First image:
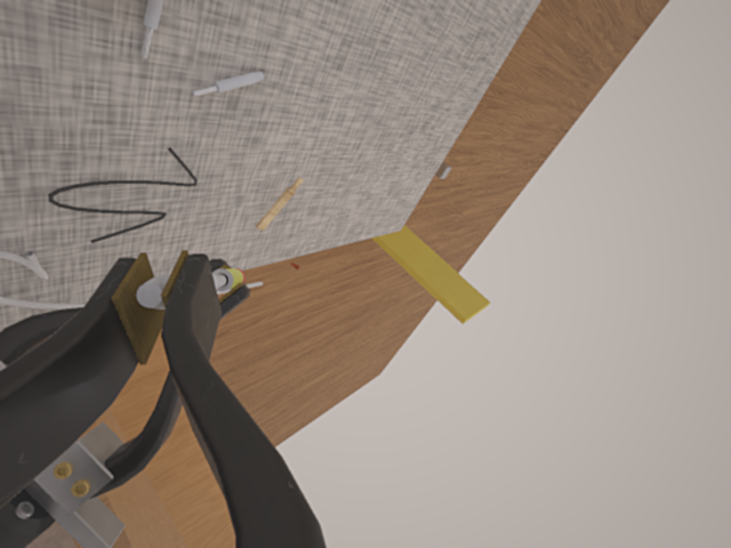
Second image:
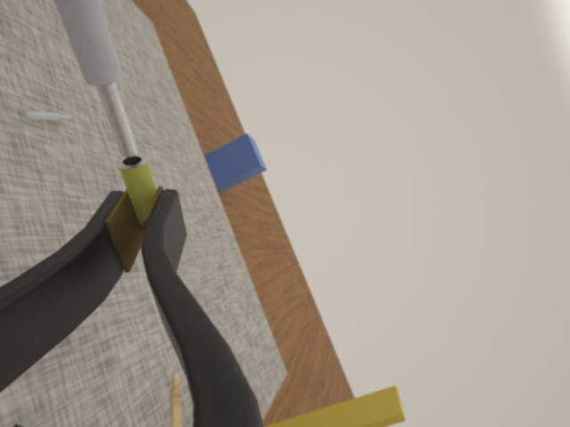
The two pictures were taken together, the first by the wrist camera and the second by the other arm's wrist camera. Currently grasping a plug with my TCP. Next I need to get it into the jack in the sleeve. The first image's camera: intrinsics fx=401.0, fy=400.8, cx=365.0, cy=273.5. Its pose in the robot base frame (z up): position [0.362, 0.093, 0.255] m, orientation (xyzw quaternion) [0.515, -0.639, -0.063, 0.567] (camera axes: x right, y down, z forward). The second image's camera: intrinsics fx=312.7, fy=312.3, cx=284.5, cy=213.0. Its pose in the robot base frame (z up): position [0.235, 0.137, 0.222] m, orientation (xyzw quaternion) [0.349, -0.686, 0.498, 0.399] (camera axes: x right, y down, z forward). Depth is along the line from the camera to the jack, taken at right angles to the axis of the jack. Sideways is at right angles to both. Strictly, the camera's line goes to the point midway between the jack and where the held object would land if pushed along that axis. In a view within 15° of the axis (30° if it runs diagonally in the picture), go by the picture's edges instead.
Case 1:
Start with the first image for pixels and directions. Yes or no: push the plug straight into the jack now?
Yes. It's lined up and straight, so slide it straight in.
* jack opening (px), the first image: (221, 280)
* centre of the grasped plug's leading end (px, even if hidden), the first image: (220, 280)
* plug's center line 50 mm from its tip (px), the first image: (161, 292)
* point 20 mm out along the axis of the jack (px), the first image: (204, 283)
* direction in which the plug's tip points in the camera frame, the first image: [-0.12, -0.03, 0.99]
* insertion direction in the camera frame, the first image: [-0.12, -0.03, 0.99]
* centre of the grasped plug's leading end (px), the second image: (130, 154)
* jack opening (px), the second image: (132, 160)
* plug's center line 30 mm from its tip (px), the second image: (81, 12)
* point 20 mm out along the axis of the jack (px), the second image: (103, 78)
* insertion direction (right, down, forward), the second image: [-0.02, 0.76, 0.65]
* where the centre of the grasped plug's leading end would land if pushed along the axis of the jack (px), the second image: (132, 160)
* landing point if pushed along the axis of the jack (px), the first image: (221, 280)
